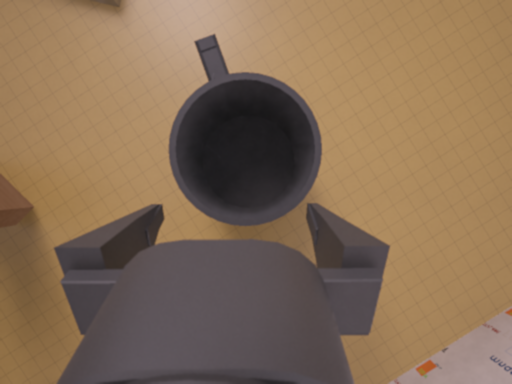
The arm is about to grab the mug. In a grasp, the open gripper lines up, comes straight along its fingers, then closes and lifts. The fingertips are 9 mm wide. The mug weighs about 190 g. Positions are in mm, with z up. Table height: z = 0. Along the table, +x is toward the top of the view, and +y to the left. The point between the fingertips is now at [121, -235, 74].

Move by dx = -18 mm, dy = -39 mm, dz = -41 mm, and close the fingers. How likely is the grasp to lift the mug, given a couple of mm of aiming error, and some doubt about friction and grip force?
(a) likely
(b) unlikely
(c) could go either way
b
